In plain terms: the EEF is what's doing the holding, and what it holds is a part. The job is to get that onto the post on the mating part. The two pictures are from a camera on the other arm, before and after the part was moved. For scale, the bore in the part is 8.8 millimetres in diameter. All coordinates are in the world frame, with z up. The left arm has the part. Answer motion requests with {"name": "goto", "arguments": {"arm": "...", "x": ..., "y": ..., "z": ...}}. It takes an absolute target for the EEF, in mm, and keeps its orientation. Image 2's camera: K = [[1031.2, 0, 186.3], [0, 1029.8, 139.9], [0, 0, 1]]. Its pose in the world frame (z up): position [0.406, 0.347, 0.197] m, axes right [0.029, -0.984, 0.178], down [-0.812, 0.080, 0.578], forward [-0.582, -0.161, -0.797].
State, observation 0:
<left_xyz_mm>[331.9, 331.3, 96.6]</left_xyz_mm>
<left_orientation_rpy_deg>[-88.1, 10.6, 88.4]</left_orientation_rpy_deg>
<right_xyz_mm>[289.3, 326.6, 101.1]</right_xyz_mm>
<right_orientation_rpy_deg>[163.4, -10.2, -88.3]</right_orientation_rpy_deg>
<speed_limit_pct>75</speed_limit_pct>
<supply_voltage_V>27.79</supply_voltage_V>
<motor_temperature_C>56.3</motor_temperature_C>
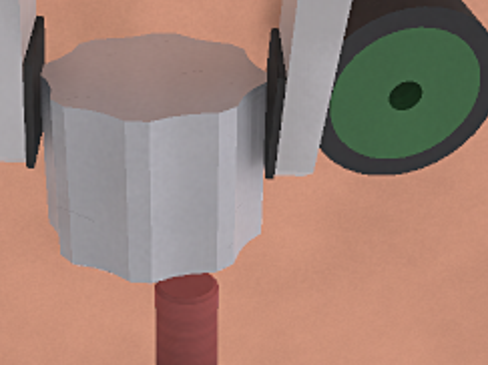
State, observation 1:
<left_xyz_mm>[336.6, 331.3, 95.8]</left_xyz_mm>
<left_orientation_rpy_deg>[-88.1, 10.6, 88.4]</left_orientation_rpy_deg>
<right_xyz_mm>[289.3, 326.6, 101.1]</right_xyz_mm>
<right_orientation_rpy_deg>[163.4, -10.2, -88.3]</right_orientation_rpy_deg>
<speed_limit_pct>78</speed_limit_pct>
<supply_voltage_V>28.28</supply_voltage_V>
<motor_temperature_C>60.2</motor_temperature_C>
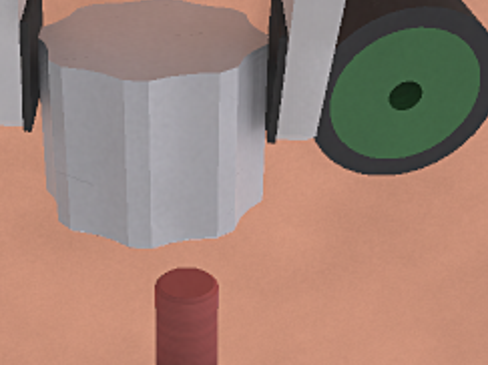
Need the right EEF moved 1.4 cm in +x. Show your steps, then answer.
Now at [289.3, 326.6, 101.1]
Move by [14.0, 0.0, 0.0]
x: 289.3 + 14.0 = 303.3
y: 326.6 + 0.0 = 326.6
z: 101.1 + 0.0 = 101.1
Answer: {"name": "goto", "arguments": {"arm": "right", "x": 303.3, "y": 326.6, "z": 101.1}}

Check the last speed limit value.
78%
